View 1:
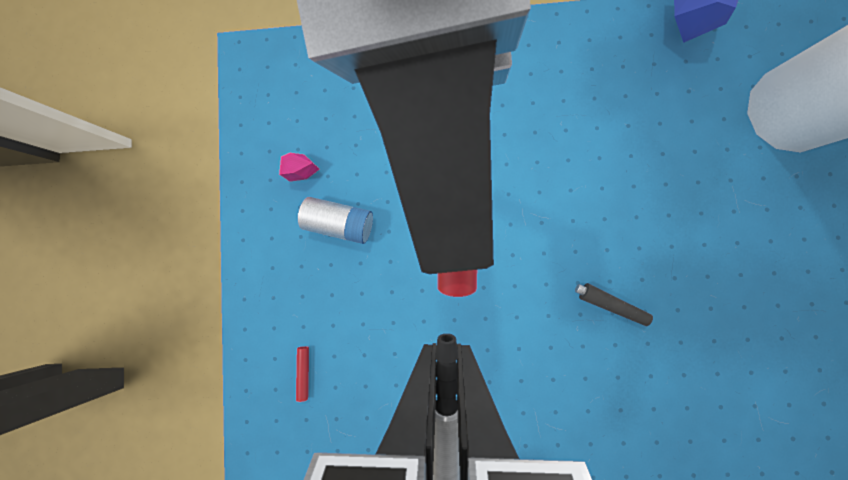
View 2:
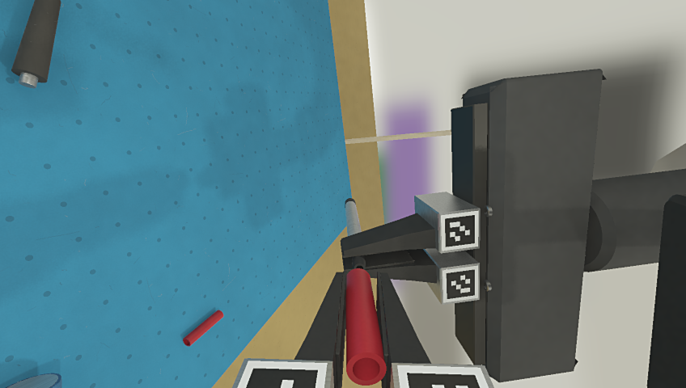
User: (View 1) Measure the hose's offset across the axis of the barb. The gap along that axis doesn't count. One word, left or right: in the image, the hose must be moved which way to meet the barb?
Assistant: left

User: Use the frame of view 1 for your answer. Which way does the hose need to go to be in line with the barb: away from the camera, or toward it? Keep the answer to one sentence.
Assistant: It needs to go toward the camera.

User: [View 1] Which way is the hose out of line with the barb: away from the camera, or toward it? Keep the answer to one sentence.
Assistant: It is out of line away from the camera.

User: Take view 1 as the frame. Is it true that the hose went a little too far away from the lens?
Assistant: Yes
